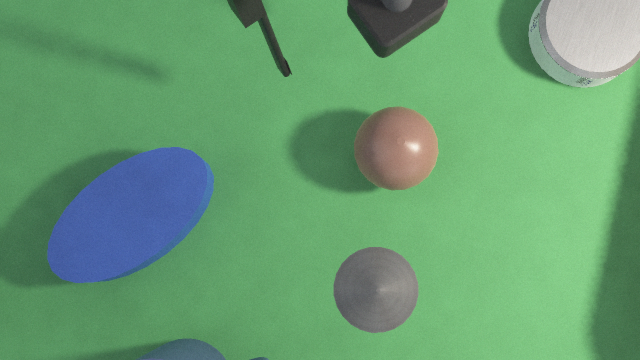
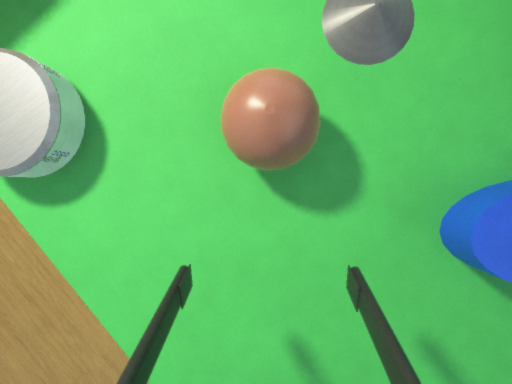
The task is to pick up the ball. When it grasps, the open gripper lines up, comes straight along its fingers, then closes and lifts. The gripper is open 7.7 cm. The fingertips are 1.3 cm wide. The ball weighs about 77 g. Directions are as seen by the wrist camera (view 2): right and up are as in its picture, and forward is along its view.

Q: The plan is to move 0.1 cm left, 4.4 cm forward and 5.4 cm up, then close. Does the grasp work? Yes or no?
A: No

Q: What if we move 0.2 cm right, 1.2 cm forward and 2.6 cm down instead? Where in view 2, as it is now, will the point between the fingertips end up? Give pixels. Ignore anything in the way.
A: (271, 317)

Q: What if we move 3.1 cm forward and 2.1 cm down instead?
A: (266, 296)

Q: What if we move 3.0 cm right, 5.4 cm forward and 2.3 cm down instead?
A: (309, 287)

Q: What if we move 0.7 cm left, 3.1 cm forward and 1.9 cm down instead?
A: (254, 292)

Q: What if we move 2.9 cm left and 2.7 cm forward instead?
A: (217, 262)

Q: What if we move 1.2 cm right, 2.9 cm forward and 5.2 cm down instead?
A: (286, 348)

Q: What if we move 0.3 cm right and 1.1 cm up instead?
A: (274, 254)
